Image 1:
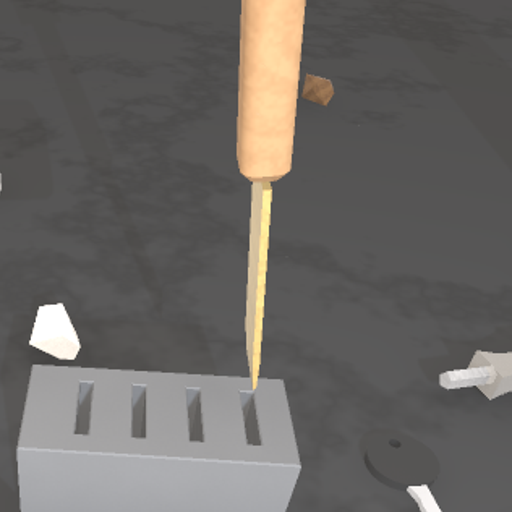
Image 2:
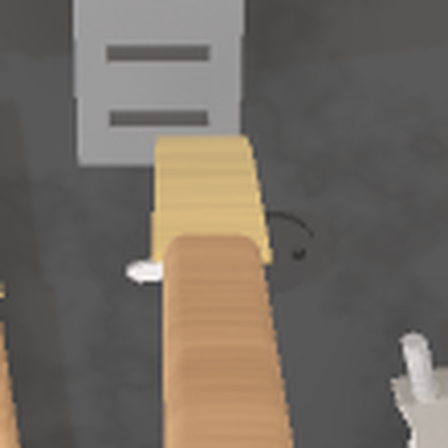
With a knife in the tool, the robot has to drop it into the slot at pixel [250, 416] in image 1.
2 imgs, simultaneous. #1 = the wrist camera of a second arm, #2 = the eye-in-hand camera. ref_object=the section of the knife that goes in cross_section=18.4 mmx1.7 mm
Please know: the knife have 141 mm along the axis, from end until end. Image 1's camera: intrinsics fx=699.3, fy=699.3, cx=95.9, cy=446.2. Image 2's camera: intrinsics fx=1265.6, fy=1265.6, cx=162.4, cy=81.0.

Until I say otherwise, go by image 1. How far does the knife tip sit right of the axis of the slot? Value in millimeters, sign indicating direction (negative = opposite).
-3.1
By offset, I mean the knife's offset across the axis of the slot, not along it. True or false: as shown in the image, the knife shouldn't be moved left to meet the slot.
True
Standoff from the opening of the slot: 9.8 mm
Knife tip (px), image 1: [250, 367]
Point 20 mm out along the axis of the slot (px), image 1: [266, 356]
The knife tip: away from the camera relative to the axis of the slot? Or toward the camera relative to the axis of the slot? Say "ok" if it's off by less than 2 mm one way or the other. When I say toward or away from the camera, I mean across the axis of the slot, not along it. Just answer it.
Away
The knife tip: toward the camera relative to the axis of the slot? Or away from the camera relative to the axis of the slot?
Away
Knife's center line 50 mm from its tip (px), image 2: [211, 251]
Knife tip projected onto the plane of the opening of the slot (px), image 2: [200, 115]
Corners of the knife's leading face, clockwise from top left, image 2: [157, 136], [246, 137], [246, 141], [157, 140]
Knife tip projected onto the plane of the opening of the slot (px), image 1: [243, 395]
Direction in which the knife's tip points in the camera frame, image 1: [0.11, 0.70, 0.71]
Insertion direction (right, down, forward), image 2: [0.00, -0.45, 0.89]
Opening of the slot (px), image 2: [159, 119]
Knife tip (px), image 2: [202, 139]
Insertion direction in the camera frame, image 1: [-0.03, 0.70, 0.71]
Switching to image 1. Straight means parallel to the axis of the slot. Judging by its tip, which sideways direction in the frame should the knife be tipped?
Left
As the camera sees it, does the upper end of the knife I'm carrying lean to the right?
No
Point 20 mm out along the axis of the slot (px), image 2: [159, 169]
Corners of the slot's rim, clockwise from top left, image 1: [240, 391], [253, 391], [261, 444], [247, 443]
